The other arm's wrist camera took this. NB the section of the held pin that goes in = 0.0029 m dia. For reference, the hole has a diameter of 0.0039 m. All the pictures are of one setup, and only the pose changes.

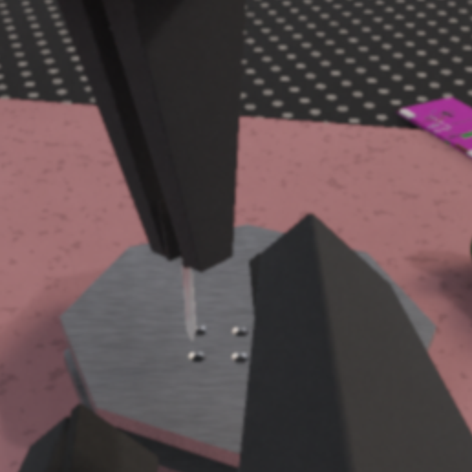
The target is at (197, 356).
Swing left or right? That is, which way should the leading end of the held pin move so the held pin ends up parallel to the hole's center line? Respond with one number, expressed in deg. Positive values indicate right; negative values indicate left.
-2.8

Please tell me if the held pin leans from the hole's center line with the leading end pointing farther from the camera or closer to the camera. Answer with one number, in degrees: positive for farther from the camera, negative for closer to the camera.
-0.5

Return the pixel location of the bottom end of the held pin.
(192, 341)

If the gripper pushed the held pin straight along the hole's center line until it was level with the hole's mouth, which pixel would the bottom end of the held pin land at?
(192, 360)

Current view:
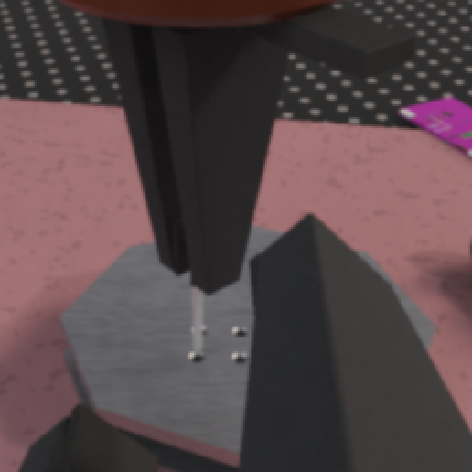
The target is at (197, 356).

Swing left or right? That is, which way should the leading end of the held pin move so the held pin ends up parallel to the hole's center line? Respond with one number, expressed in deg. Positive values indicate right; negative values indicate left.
0.0

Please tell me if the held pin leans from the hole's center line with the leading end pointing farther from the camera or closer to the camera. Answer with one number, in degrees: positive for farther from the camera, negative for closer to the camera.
0.0

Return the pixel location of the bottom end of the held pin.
(197, 356)

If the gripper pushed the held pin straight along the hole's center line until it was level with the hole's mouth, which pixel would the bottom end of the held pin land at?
(197, 356)

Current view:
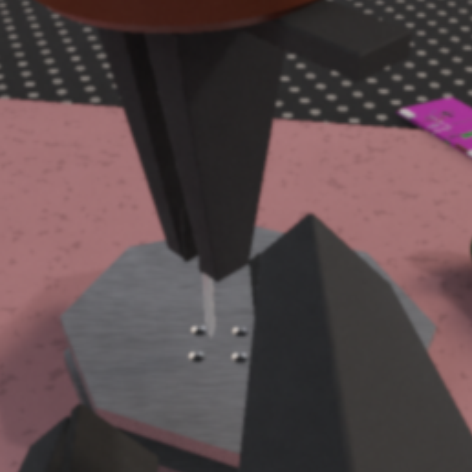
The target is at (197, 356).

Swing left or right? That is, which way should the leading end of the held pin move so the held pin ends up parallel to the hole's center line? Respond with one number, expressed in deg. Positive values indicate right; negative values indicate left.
-3.1

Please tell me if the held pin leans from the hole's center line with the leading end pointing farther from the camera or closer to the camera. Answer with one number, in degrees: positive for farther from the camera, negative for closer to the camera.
4.9

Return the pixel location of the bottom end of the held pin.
(211, 337)

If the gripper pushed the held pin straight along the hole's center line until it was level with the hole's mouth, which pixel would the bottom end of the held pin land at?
(211, 349)

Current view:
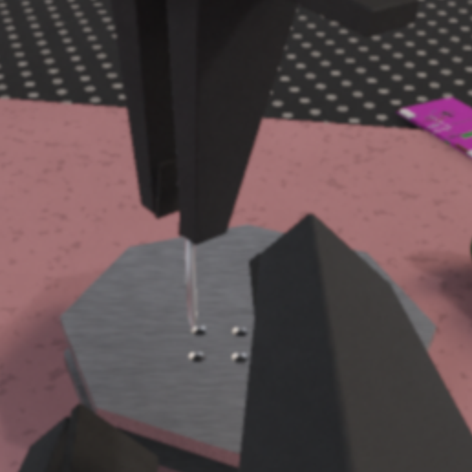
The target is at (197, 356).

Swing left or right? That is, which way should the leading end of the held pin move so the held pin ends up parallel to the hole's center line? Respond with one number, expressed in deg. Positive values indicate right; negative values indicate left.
-2.0

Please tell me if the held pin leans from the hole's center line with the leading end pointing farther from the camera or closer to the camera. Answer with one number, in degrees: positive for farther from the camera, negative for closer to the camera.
-29.4

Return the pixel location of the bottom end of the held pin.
(192, 329)

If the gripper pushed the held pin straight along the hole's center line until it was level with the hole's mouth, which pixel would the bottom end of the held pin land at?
(193, 366)

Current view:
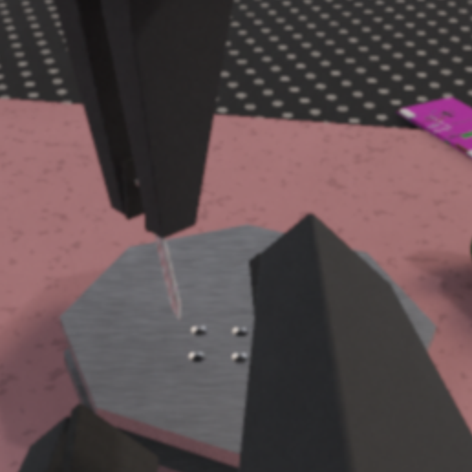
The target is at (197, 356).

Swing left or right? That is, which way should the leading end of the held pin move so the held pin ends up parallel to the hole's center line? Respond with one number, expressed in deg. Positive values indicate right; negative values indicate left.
-11.7

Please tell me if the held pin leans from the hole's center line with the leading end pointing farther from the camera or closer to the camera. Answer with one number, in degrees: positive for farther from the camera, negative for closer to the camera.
-14.1

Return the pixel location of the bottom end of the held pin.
(179, 320)

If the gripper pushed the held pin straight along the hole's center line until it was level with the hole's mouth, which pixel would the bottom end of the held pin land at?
(180, 367)

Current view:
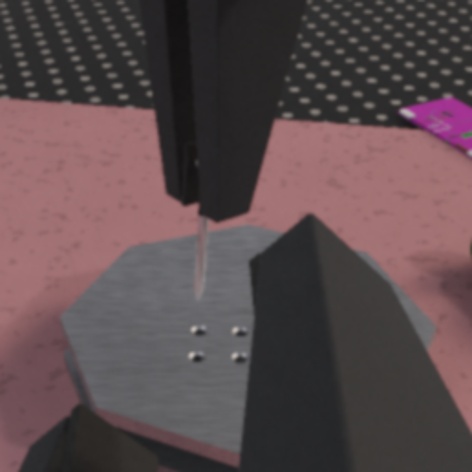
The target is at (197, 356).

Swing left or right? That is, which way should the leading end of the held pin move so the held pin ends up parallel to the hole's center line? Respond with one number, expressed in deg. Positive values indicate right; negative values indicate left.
3.6

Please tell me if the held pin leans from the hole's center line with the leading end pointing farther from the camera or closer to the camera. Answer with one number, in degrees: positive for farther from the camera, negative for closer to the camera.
-4.7

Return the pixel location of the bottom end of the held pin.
(198, 300)

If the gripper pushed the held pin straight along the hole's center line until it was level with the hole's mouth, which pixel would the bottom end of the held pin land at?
(198, 360)

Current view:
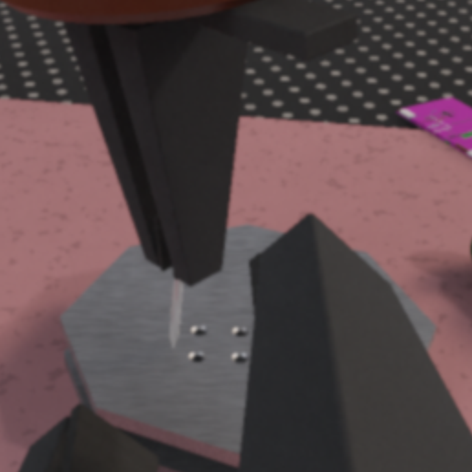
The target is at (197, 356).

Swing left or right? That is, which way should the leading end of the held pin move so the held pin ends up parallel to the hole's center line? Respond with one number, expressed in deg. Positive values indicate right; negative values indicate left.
4.7

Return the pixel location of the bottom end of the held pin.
(173, 347)

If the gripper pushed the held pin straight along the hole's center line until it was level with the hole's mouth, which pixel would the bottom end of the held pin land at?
(173, 347)

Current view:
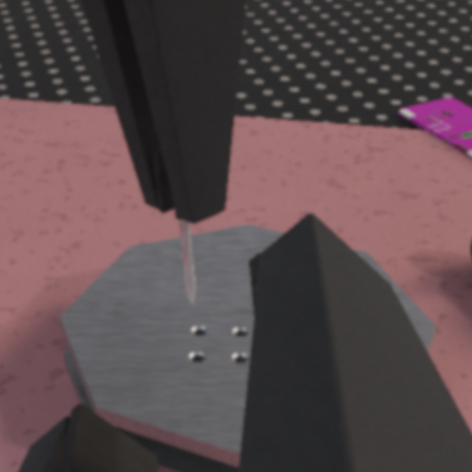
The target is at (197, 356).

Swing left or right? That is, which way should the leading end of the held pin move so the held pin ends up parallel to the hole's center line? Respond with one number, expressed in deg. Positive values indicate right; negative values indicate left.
-4.8

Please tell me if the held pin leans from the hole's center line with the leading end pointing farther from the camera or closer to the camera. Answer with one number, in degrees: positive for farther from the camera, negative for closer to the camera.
-7.0

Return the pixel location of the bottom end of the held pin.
(192, 303)

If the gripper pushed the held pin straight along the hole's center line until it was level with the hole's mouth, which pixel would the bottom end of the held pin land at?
(192, 351)
